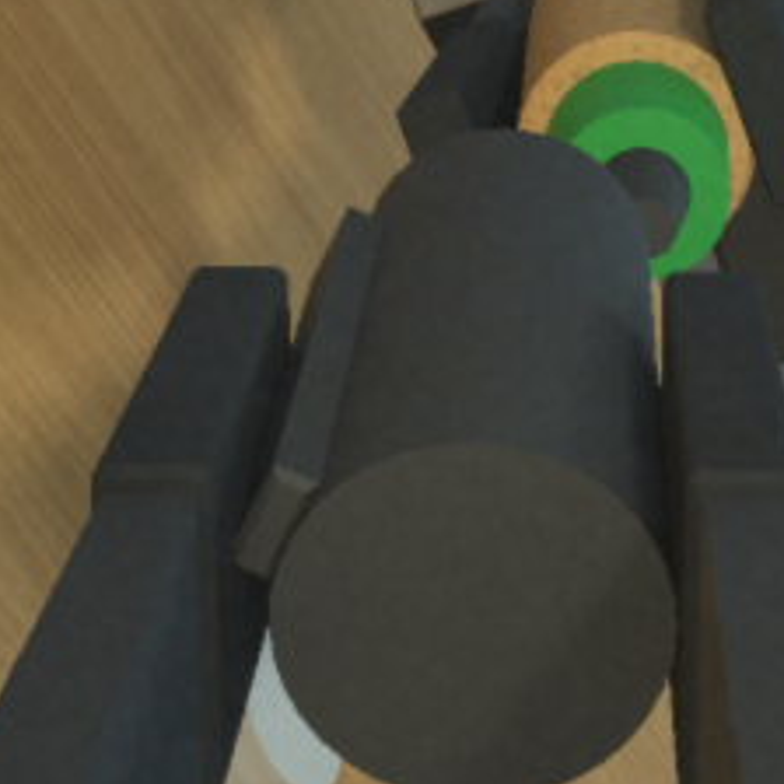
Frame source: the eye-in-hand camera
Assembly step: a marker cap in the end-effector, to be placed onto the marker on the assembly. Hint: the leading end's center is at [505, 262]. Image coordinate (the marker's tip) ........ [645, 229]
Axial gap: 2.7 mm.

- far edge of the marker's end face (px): [645, 260]
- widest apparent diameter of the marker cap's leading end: 287 px
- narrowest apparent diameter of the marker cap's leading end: 264 px
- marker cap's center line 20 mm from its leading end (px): [493, 398]
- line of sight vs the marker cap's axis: 24°
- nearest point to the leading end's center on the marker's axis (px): [646, 241]
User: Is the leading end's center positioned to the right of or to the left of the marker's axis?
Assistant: left
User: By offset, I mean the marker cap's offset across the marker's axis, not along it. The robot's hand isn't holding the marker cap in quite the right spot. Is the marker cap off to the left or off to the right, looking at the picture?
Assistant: It's off to the left.
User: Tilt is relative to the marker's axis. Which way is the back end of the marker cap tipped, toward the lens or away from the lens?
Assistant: Away from the lens
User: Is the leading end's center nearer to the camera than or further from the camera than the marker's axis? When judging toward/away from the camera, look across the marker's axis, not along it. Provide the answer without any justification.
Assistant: further
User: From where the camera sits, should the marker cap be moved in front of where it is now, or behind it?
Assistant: in front
